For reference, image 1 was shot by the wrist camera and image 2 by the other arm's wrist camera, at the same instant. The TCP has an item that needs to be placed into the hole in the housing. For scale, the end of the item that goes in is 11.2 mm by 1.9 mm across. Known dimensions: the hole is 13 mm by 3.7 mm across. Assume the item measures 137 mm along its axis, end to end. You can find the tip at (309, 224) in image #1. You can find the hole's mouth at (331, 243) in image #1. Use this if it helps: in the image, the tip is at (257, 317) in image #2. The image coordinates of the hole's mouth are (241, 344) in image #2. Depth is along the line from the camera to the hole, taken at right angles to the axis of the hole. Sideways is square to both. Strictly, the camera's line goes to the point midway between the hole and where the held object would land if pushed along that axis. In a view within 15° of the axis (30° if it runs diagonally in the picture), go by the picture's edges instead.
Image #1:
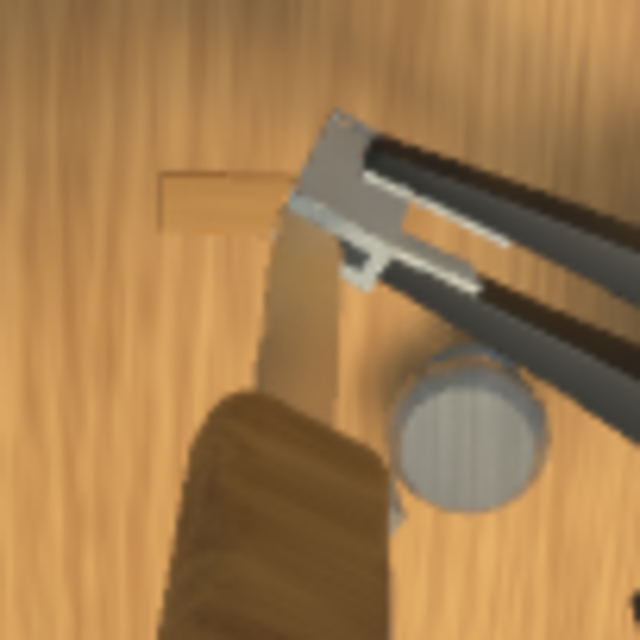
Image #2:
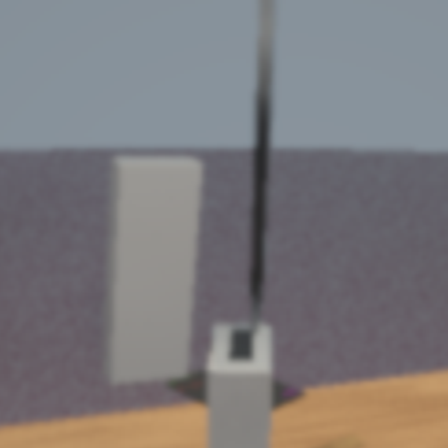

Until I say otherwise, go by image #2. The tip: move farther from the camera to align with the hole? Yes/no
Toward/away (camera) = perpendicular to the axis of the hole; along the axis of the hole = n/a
No
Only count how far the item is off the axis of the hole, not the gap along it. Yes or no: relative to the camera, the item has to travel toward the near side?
Yes
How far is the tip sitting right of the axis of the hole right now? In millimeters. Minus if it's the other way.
2.3
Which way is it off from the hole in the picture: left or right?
Right
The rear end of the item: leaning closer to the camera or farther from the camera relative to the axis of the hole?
Closer
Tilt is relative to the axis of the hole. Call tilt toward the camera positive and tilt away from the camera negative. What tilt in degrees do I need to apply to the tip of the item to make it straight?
+7°
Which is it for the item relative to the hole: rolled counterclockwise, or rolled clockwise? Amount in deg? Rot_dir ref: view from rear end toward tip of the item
Clockwise, 3°
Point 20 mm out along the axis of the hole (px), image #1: (311, 293)
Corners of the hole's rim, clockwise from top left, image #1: (300, 214), (372, 254), (360, 272), (290, 233)
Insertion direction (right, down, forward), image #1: [0.12, -0.51, 0.85]
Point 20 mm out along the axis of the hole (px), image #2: (244, 213)
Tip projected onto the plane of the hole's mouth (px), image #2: (257, 334)
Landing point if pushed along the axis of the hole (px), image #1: (312, 217)
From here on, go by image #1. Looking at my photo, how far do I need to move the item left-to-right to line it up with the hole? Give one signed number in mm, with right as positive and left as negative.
+4.3 mm
